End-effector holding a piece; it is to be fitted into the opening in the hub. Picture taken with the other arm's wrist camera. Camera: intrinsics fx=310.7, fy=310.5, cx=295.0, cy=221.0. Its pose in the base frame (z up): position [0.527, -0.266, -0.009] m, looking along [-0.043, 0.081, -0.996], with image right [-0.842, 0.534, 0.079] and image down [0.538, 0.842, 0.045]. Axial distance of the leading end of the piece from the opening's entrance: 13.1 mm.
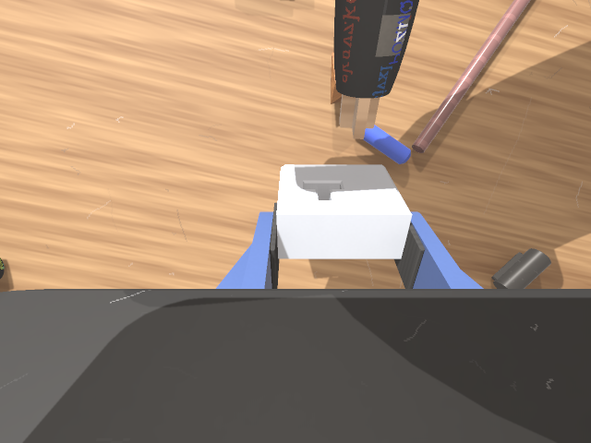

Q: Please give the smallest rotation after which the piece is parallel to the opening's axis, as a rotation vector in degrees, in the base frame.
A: [9, -6, -1]
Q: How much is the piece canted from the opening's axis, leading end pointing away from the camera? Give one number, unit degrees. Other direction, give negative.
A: +11
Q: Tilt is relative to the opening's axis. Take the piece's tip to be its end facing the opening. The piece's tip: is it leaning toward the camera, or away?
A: away
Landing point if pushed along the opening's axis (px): (352, 173)
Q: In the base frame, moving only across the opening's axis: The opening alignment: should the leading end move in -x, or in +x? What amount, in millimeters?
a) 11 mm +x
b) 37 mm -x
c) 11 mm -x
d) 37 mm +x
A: a
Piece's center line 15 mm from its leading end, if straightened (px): (363, 70)
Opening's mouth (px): (323, 189)
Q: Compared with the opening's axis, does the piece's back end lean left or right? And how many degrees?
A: Right, 1°
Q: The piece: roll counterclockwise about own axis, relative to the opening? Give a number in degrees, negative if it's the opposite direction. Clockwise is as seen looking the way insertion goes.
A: -3
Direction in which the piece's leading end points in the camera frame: [0.00, 0.70, 0.71]
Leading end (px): (357, 130)
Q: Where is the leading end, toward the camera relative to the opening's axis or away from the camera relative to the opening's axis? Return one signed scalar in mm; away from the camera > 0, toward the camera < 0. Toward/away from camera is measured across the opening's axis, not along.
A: +11
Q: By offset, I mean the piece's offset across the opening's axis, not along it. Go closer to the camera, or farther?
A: Closer.
